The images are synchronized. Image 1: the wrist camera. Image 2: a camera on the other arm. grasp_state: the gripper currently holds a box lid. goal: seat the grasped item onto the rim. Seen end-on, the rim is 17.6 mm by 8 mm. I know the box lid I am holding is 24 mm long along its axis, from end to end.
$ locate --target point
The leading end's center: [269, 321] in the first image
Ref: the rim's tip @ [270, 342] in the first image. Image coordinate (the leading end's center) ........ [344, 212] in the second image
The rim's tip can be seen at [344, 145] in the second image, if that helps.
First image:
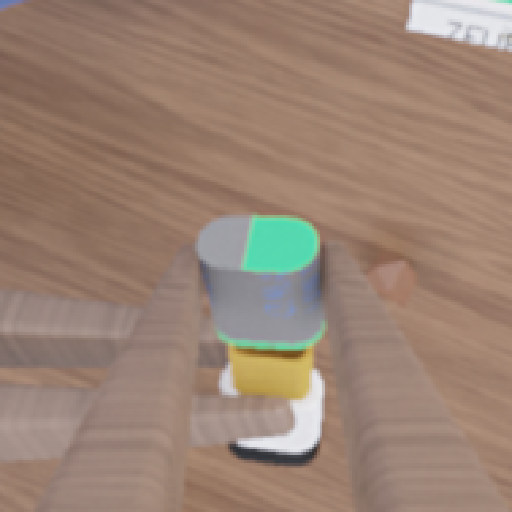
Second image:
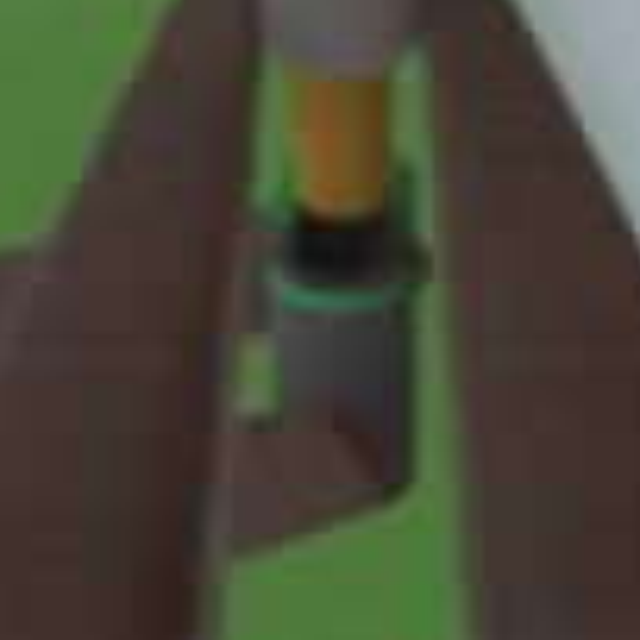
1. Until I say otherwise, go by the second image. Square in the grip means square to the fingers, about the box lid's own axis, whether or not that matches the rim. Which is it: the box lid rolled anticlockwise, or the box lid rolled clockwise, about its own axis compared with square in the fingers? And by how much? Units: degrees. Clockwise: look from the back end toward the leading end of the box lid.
Clockwise, 10 deg

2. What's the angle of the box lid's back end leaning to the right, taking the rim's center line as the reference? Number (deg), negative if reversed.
0
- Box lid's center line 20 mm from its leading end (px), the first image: [259, 258]
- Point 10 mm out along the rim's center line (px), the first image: [270, 314]
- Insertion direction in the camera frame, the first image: [0.04, 0.64, 0.77]
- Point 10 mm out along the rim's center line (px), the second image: [345, 233]
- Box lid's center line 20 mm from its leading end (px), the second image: [346, 390]
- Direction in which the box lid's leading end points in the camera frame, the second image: [-0.01, -0.88, -0.47]
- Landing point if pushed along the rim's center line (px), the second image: [344, 146]
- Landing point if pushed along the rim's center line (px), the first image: [270, 342]
